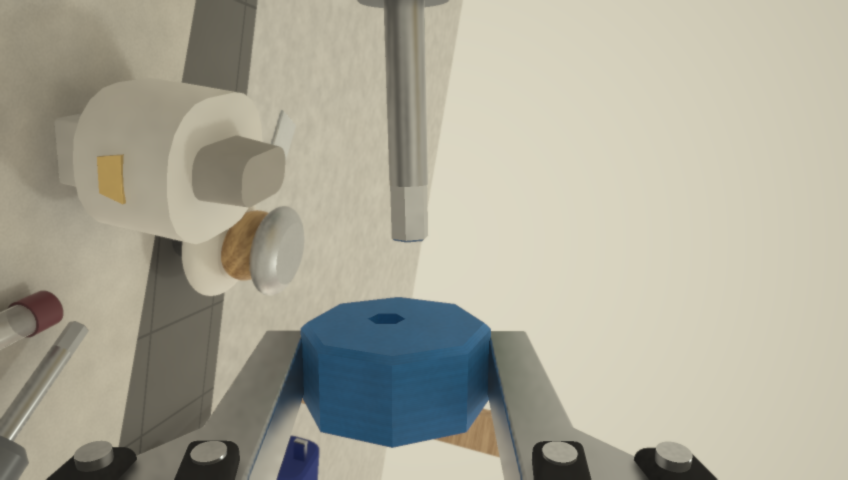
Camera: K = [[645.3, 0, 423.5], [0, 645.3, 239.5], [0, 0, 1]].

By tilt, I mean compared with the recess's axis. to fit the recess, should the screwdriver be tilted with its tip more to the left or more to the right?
left
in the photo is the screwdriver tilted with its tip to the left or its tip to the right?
right
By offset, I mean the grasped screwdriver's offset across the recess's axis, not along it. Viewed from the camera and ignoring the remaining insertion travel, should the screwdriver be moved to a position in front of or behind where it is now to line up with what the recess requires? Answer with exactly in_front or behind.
behind
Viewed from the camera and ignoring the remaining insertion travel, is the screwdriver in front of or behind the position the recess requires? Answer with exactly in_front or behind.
in_front
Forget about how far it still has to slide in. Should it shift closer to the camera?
No
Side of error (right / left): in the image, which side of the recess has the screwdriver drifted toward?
Right
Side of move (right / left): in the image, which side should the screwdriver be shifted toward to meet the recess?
Left
